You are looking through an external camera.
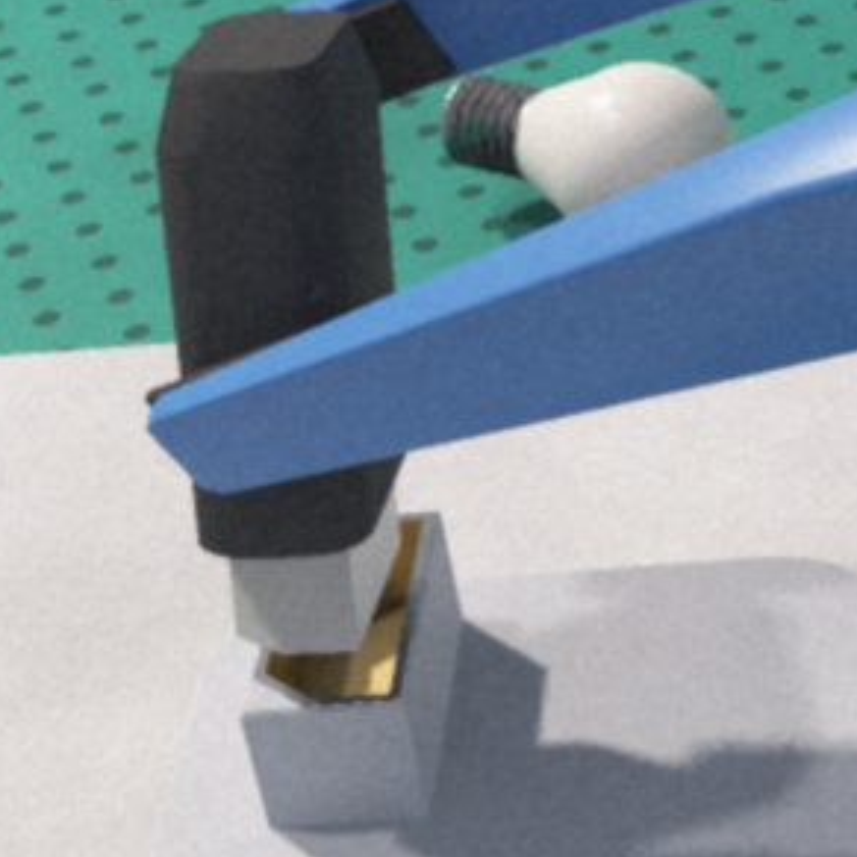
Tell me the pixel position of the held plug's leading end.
[318, 598]
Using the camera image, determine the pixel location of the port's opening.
[343, 607]
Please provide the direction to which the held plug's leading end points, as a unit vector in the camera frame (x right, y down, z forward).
[0.03, 0.95, 0.30]
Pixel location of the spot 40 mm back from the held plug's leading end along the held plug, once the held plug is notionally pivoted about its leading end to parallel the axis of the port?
[222, 206]
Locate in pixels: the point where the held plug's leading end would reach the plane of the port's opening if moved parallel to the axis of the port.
[331, 652]
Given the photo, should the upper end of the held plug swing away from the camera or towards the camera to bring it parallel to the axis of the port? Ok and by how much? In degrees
towards, 15 degrees
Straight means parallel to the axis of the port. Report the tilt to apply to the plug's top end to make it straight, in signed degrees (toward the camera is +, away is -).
+15°
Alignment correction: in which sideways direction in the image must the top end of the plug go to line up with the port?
Left
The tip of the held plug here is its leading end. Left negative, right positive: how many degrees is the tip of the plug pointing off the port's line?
-7°
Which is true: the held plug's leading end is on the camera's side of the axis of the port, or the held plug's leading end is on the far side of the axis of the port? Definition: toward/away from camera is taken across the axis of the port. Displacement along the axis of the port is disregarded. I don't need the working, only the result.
camera's side
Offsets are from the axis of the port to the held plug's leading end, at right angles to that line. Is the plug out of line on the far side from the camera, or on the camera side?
On the camera side, 6 mm.
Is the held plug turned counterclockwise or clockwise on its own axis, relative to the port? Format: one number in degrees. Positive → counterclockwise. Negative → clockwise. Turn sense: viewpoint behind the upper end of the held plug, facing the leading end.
1
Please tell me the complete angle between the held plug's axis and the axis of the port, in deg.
17 degrees
